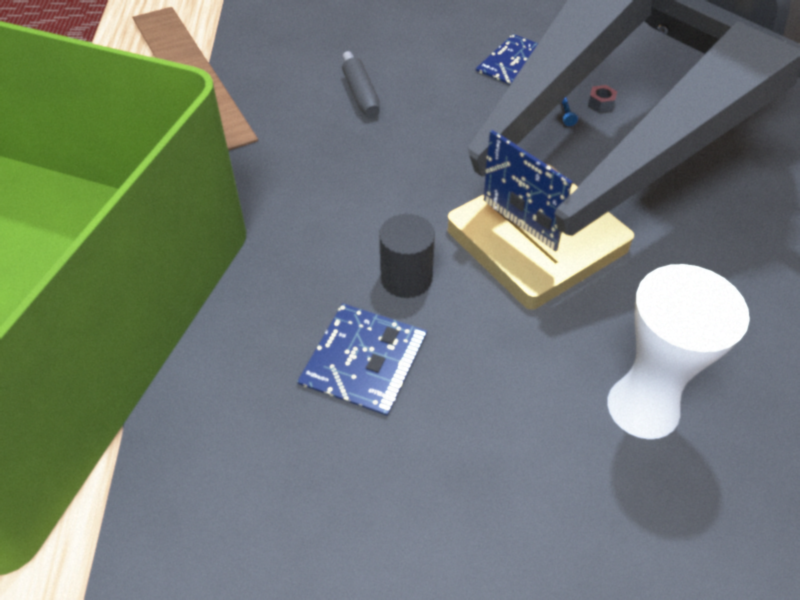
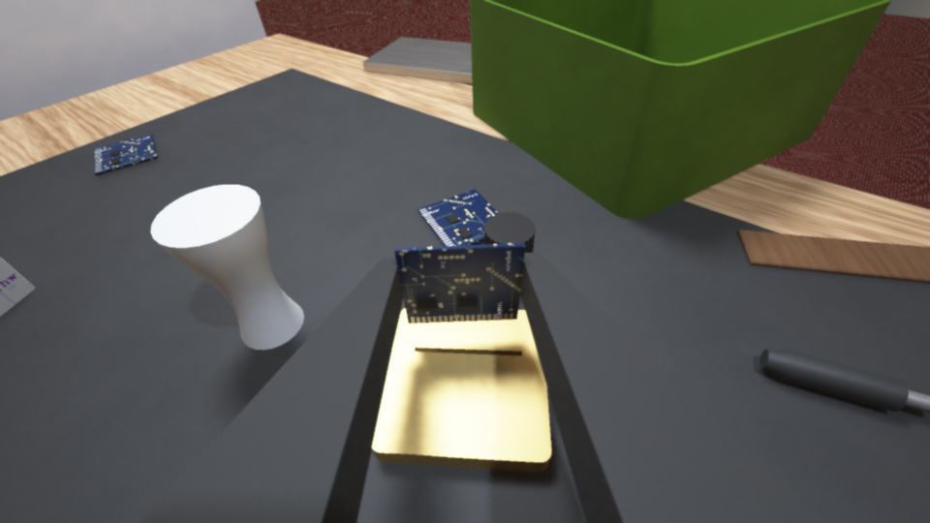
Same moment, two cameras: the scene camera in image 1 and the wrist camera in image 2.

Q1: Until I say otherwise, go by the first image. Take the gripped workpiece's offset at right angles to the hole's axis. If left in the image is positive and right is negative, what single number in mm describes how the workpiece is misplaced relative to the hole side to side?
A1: +2.7 mm
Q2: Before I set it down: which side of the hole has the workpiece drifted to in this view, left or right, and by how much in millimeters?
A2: Left, 2.7 millimeters
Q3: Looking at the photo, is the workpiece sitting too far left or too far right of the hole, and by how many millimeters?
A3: Too far left, 2.7 mm
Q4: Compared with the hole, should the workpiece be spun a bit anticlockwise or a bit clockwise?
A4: clockwise
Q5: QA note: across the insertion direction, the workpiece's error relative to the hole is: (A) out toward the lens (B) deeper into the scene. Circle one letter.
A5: A
